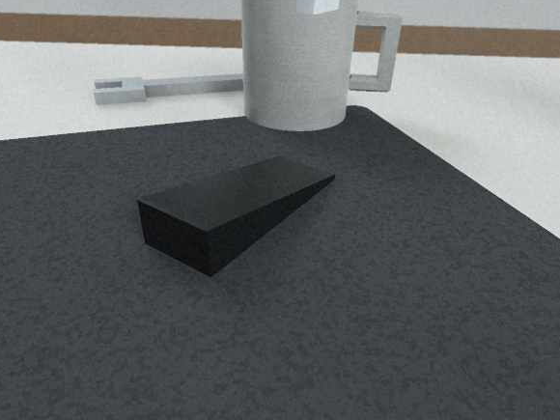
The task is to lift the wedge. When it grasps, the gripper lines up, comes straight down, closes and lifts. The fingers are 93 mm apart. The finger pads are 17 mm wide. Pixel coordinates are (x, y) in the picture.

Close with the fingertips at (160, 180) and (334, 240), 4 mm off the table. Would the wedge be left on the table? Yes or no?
No
